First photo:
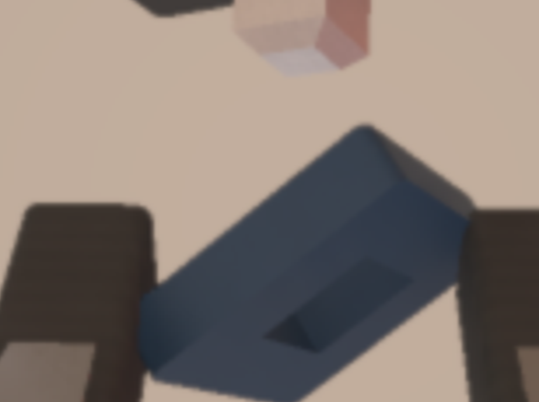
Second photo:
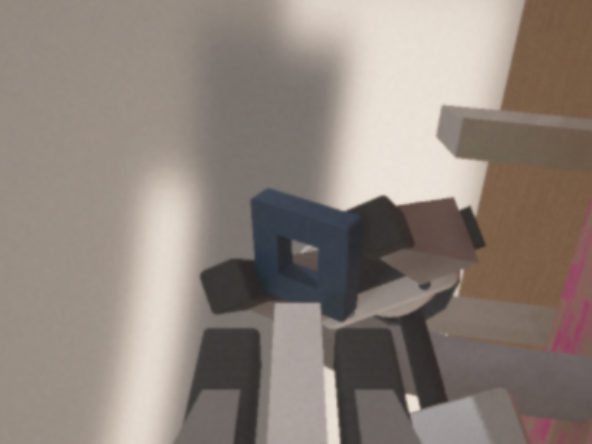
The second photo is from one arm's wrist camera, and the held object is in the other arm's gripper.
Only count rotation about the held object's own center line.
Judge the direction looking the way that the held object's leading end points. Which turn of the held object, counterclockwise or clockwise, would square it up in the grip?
clockwise
